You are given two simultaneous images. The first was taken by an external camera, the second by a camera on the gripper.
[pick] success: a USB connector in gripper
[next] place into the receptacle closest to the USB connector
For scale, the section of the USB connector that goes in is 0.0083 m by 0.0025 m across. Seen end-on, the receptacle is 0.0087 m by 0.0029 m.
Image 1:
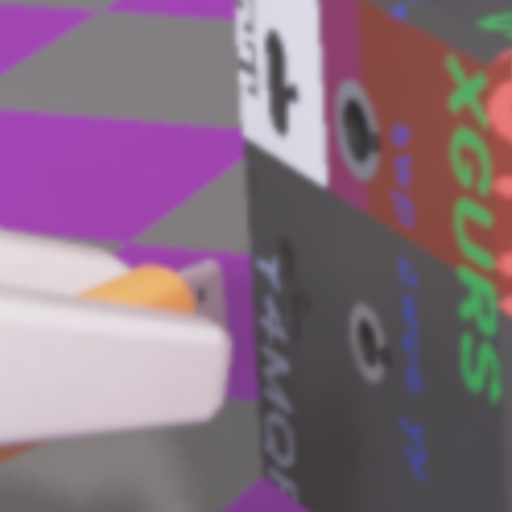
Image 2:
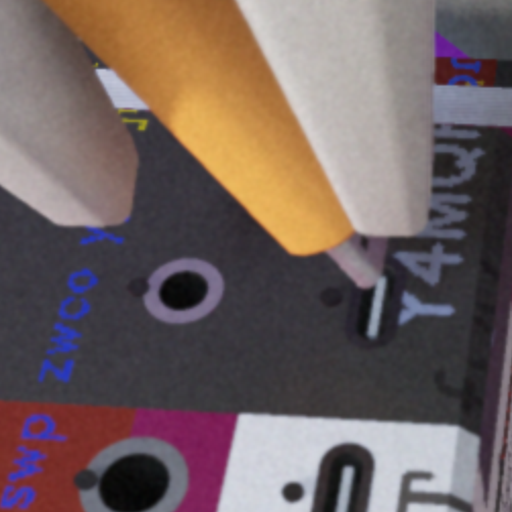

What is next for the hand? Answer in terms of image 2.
Tilt the USB connector's back end 23° to the right and 10° toward the viewer, pivoting on its tip. Shift the USB connector 1.0 mm to the left. Then push it straight in.
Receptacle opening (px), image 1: [288, 288]
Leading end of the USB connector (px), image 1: [216, 300]
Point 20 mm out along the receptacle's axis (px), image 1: [96, 323]
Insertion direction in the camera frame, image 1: [0.94, -0.13, 0.31]
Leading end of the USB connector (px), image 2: [375, 252]
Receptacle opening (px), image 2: [375, 301]
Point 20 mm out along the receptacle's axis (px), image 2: [341, 155]
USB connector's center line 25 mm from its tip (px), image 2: [196, 53]
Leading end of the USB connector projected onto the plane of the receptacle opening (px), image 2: [386, 299]
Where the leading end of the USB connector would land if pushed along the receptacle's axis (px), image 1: [284, 288]
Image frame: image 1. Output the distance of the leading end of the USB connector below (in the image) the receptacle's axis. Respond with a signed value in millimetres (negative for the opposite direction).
-0.1
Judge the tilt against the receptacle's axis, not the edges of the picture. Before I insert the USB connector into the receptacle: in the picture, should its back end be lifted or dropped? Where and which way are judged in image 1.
Lifted
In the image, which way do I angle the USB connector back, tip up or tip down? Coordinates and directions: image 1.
Tip down
